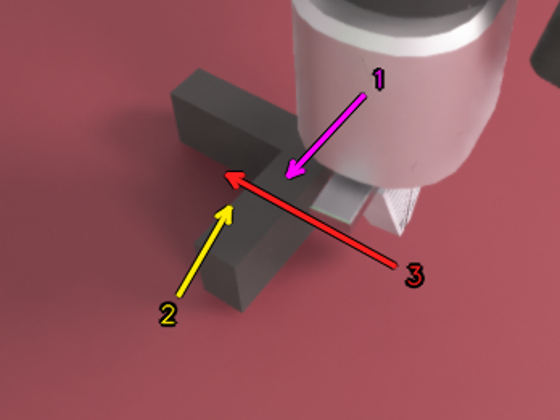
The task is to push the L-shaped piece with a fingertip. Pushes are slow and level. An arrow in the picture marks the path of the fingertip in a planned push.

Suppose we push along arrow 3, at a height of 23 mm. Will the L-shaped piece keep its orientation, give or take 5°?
No
